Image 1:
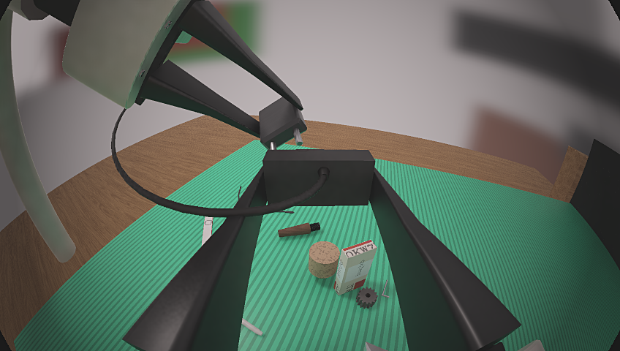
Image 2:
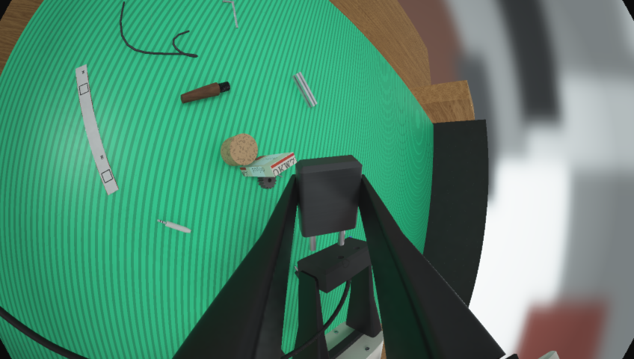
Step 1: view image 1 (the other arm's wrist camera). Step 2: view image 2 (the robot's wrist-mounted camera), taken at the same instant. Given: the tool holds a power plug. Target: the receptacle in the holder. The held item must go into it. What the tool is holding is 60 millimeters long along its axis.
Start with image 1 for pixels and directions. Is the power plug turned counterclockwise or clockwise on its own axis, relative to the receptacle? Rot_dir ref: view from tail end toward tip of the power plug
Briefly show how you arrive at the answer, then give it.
Across its tip, its midline runs from [272, 159] to [302, 142]
Matched to the receptacle, that would run from [268, 153] to [304, 148]
So it's rolled about 30° clockwise
Final answer: Clockwise

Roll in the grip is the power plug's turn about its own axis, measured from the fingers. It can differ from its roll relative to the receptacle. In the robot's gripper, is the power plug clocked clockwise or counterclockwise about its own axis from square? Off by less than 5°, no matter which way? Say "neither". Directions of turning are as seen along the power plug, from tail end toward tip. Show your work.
Across its tip, its midline runs from [272, 159] to [302, 142]
Square in the fingers, that would run from [275, 162] to [299, 139]
So it's rolled about 15° counterclockwise
Final answer: Counterclockwise

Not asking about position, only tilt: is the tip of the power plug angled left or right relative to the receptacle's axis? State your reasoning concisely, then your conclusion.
Tip at [287, 151]
50 mm back along its center line: [278, 112]
If it were straight, that would be at [292, 128]
The difference has a component of 14.1 px left
At about 1.19 px/mm, that's 14.1 / 1.19 = 11.8 mm
Its tail end leans asin(11.8 / 50) = 14° that way, so its tip points right
Final answer: Right

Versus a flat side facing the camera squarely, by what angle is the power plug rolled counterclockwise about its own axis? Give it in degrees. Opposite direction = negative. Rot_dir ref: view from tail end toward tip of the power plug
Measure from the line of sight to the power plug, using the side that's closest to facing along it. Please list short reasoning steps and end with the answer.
Across its tip, its midline runs from [272, 159] to [302, 142]
Square to the camera, that would run from [269, 154] to [304, 147]
So it's rolled about 23° clockwise
Final answer: -23

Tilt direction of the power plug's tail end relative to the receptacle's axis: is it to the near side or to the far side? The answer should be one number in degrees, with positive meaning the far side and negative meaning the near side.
-17

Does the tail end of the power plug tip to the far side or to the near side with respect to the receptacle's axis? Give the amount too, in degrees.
Near side, 17°
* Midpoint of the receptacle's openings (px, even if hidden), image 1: [322, 158]
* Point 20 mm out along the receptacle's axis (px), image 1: [320, 145]
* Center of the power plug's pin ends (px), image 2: [326, 246]
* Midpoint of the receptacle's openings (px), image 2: [348, 252]
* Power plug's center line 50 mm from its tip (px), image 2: [328, 178]
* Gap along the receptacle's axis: 12.6 mm
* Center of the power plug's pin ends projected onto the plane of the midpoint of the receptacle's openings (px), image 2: [327, 263]
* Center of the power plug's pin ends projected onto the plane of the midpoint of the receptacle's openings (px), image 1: [284, 159]

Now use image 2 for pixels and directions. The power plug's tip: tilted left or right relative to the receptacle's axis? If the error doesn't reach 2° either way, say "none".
Left

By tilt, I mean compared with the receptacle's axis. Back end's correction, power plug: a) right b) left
b
